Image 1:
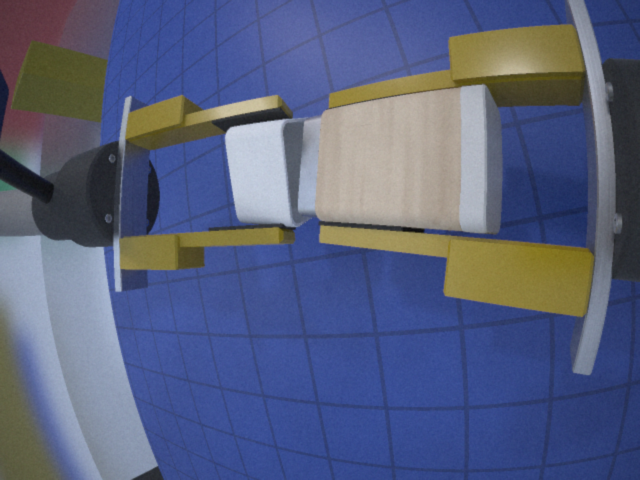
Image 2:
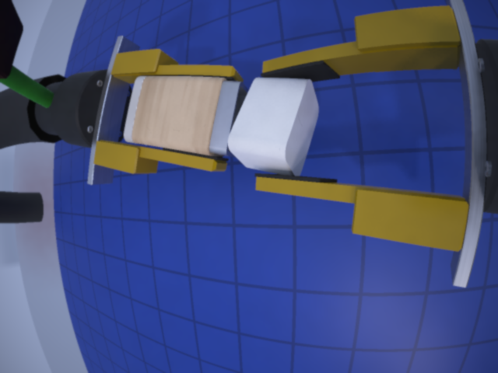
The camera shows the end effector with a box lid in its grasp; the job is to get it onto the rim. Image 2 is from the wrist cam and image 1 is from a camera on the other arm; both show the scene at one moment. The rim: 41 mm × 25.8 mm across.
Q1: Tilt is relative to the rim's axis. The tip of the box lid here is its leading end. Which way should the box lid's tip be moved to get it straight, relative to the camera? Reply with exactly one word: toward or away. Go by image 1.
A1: toward

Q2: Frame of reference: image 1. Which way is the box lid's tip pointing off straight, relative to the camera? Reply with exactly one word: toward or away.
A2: away

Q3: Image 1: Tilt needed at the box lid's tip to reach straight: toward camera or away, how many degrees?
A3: Toward, 14°

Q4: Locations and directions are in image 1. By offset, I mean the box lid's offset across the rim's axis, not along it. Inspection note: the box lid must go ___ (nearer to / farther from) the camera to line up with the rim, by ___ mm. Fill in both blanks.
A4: Farther from, 2.3 mm

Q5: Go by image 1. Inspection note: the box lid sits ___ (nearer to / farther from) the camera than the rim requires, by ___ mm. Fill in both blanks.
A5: Nearer to, 2.3 mm

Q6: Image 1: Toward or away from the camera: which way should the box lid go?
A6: Away from the camera

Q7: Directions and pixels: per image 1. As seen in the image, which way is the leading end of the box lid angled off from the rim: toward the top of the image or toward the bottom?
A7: bottom
